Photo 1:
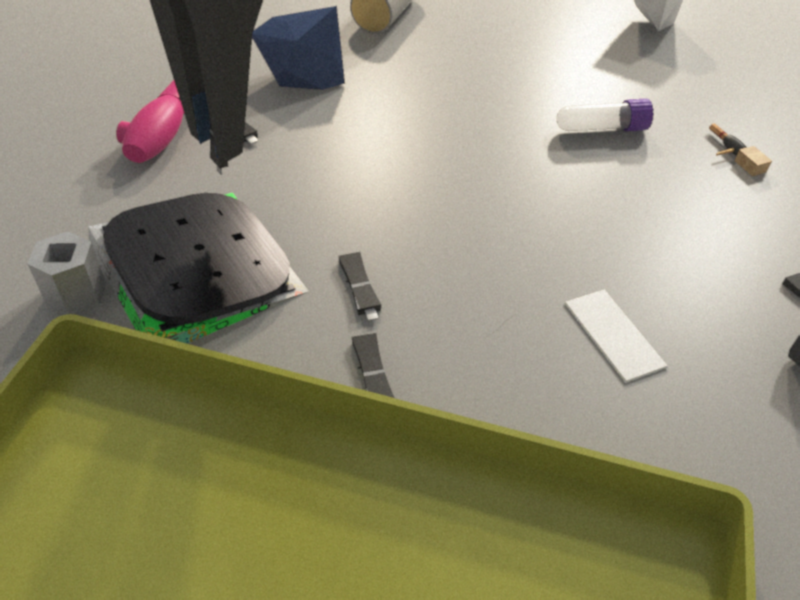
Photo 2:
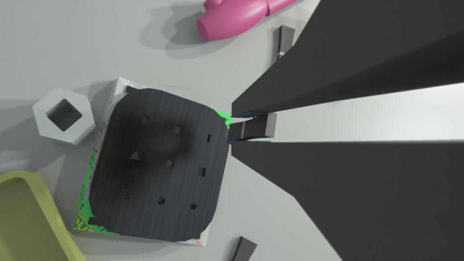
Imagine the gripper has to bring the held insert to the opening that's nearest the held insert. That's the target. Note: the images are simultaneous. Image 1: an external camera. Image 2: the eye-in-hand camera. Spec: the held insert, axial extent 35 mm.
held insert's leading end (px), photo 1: (219, 172)
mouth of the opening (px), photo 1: (220, 212)
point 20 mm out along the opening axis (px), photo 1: (219, 172)
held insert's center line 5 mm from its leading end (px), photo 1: (219, 161)
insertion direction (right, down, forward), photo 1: [-0.15, 0.72, 0.68]
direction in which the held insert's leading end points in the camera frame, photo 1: [-0.12, 0.75, 0.65]
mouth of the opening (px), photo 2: (208, 138)
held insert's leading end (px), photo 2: (226, 135)
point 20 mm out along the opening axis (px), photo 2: (226, 135)
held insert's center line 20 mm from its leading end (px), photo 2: (249, 129)
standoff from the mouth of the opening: 20 mm
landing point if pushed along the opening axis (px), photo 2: (208, 137)
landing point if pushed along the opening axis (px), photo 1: (219, 212)

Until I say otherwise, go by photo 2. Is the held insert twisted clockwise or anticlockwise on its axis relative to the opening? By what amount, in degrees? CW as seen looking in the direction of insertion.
Hard to tell from this view: somewhere between 3° clockwise and 27° anticlockwise. A closer look or another angle would help.

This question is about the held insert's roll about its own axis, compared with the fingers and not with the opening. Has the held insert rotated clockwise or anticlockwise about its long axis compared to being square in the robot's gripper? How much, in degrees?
Can't tell exactly from this view: somewhere between 26° clockwise and 3° anticlockwise. A closer look or another angle would help.

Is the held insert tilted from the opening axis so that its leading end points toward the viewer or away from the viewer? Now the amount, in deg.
1° toward

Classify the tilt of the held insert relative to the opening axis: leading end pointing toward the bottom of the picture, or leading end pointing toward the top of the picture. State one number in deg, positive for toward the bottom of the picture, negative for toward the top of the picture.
3

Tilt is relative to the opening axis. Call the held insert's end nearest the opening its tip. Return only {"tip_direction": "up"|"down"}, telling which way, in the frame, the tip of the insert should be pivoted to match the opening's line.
{"tip_direction": "up"}
